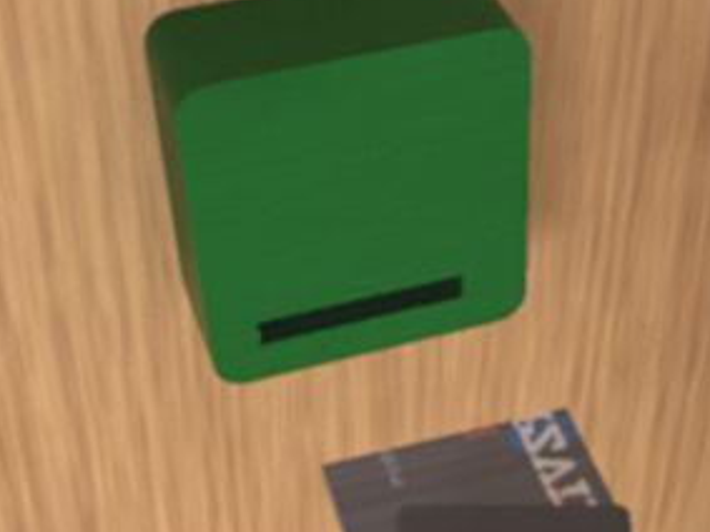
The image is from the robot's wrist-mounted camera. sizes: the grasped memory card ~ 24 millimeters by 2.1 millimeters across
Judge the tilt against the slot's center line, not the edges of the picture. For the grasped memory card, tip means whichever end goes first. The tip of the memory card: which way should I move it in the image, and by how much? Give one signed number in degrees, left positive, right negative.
3°
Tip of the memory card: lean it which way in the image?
Left
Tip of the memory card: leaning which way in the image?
Right
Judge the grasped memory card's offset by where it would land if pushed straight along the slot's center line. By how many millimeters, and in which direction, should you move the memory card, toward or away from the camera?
17.4 mm away from the camera
